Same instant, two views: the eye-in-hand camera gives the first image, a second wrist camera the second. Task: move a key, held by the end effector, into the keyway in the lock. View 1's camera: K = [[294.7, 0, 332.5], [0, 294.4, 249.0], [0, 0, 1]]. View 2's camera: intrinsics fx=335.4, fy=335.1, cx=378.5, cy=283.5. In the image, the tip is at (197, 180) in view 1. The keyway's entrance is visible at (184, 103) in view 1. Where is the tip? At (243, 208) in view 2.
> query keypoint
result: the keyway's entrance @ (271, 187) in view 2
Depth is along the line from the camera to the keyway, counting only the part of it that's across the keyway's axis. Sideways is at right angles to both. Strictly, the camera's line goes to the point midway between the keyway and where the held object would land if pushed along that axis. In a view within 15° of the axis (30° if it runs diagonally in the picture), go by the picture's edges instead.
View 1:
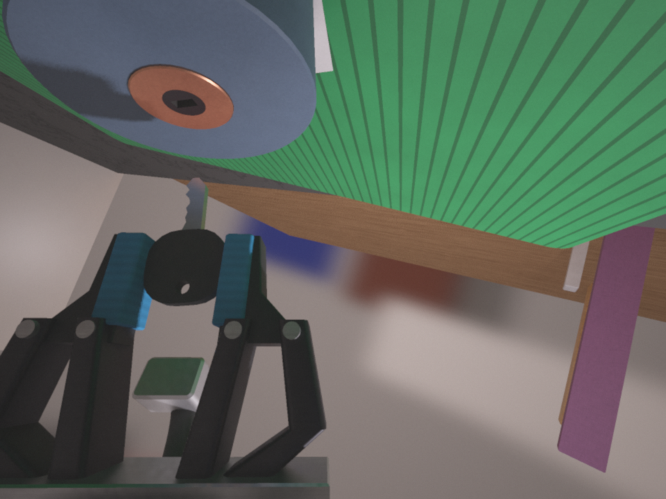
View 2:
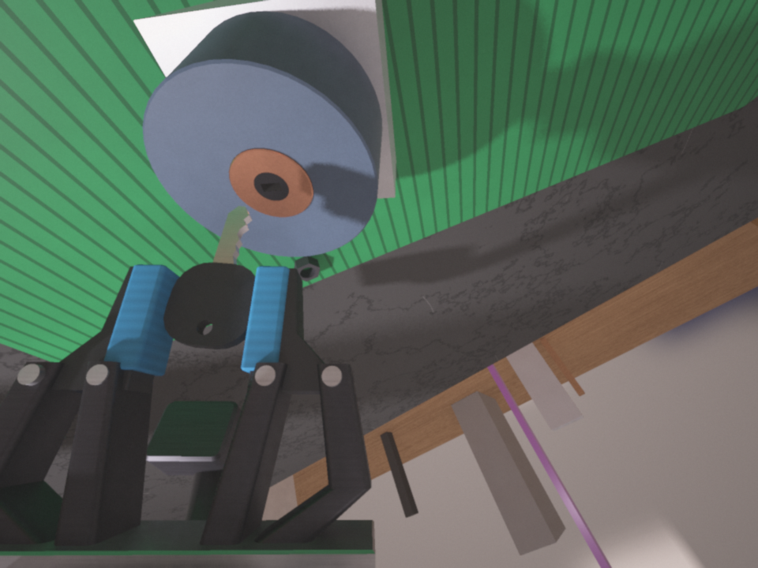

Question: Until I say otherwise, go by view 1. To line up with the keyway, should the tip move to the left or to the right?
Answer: left

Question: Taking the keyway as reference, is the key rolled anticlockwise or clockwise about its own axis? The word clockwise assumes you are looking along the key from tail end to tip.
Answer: clockwise

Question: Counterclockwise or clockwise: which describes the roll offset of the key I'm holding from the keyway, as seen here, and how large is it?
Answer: Clockwise, 9°.

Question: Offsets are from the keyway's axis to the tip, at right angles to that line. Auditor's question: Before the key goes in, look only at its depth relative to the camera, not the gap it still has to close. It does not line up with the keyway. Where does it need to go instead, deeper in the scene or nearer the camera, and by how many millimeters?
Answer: Nearer the camera, 8 mm

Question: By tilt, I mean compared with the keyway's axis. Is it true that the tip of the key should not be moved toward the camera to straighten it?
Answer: No

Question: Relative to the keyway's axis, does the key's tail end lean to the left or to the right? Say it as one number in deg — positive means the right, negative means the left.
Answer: -4

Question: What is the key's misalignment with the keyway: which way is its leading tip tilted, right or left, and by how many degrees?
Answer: Right, 4 degrees
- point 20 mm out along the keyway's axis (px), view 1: (181, 160)
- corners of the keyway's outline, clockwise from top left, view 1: (170, 101), (192, 98), (198, 105), (177, 108)
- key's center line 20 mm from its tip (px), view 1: (191, 232)
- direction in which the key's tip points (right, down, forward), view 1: [-0.08, -0.92, 0.37]
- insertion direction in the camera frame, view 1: [-0.04, -0.99, 0.17]
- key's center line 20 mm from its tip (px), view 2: (226, 266)
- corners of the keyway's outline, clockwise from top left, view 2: (260, 184), (279, 182), (282, 190), (263, 191)
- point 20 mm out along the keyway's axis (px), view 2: (257, 224)
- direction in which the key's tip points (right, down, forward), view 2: [0.08, -0.91, 0.40]
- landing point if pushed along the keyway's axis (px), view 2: (262, 165)
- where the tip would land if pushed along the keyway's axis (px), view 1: (200, 120)
